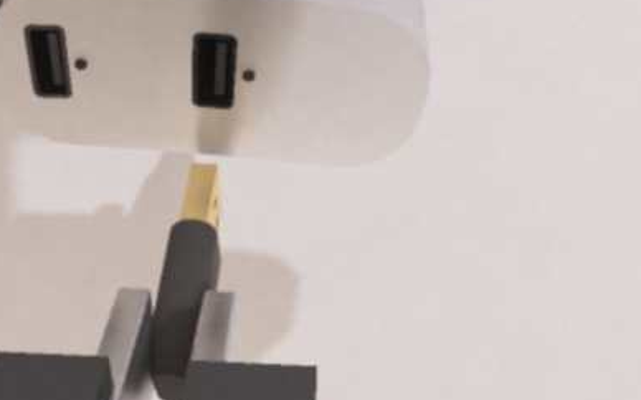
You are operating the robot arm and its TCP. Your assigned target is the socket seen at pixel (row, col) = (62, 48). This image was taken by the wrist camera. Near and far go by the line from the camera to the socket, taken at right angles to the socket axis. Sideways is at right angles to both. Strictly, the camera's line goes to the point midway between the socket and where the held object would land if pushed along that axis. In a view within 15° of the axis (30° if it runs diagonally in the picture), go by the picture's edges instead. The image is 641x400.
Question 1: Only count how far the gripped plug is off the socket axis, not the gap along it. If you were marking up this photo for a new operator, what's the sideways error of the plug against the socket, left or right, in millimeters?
Right, 31 mm
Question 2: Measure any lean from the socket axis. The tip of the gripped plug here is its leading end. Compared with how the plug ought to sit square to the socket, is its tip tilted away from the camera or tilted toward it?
Toward it
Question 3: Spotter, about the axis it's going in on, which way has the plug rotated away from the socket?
Counterclockwise
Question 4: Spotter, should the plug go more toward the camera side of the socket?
Yes
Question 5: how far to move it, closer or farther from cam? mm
closer, 15 mm
